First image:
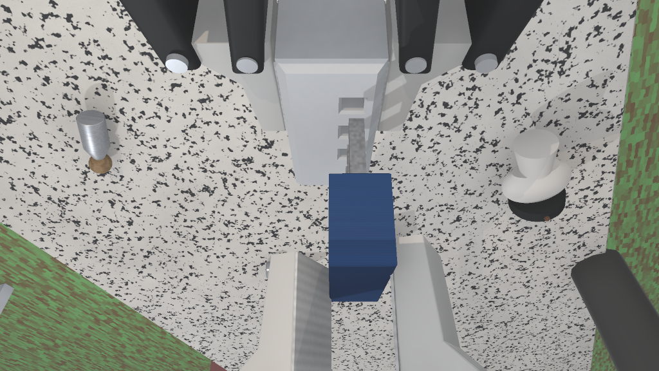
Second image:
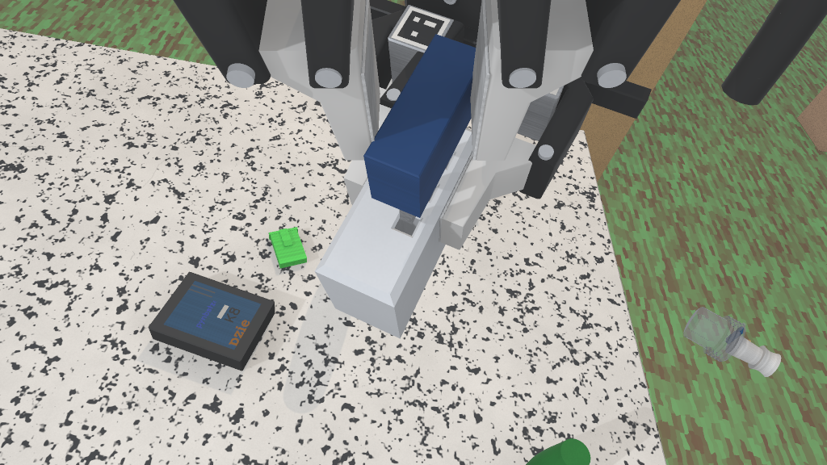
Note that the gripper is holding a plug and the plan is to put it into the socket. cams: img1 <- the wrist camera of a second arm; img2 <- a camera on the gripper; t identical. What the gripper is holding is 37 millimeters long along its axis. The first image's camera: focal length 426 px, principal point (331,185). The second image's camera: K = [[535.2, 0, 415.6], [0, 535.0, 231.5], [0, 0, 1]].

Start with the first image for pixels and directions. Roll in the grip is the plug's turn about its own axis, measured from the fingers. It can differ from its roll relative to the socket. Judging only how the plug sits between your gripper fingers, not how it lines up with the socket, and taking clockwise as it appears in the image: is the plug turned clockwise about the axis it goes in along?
Yes

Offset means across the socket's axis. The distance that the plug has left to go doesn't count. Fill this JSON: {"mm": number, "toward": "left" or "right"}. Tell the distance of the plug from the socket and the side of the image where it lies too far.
{"mm": 0.7, "toward": "right"}
